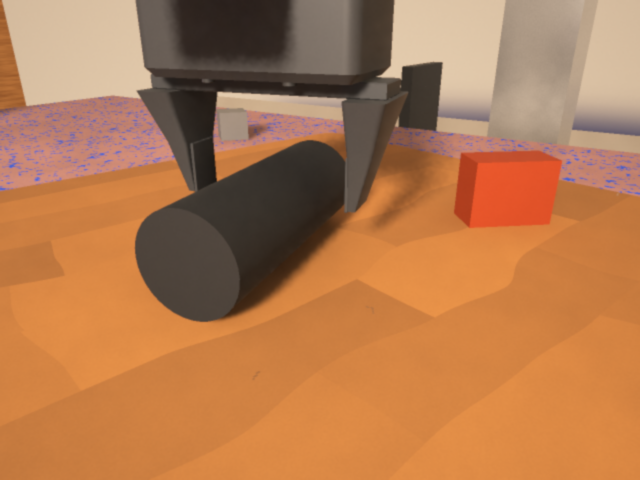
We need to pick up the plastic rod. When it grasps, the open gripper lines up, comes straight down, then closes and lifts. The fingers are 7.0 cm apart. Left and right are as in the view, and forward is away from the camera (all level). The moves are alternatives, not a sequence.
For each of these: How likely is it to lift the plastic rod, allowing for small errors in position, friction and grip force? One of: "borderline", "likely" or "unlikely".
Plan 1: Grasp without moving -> likely
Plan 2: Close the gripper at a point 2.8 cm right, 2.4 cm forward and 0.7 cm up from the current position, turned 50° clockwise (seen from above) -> unlikely
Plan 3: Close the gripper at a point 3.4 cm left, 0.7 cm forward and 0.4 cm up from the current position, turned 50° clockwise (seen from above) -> unlikely
